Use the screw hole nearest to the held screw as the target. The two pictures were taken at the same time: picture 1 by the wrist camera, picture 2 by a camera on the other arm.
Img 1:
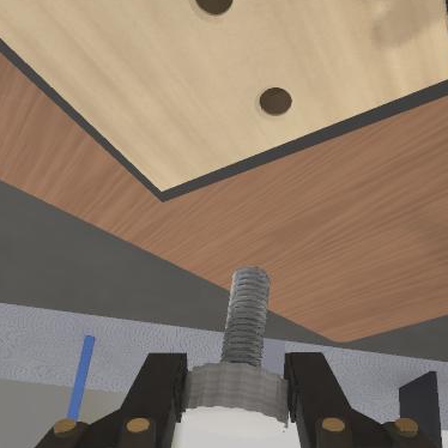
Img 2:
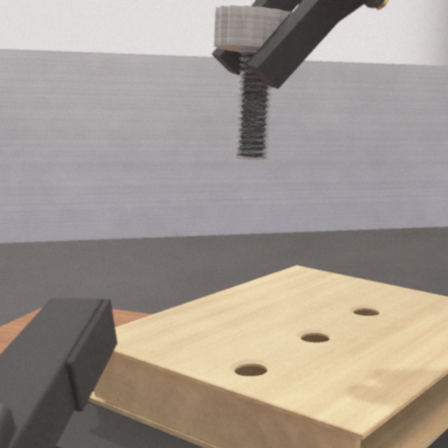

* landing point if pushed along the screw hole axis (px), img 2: (252, 363)
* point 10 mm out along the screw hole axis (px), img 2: (250, 342)
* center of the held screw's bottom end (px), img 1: (251, 276)
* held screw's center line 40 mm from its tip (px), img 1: (236, 399)
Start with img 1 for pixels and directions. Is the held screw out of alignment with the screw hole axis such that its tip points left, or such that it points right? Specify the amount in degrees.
right, 2.0°
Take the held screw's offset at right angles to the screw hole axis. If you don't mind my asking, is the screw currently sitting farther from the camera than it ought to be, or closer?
closer
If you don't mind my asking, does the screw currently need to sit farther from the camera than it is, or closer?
farther
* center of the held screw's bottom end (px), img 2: (251, 159)
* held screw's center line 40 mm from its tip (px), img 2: (258, 35)
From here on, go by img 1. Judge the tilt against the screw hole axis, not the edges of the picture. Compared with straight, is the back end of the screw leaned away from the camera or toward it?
Toward the camera
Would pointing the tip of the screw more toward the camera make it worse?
No
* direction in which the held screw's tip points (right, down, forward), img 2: [-0.08, 0.97, 0.23]
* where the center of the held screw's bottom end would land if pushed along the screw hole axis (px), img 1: (266, 99)
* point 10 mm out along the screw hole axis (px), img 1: (273, 124)
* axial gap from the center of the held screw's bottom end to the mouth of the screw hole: 75.3 mm
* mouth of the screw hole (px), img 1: (275, 104)
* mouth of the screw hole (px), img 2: (250, 367)
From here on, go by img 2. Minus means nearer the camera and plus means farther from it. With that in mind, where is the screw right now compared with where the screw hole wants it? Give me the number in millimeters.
+3.7 mm
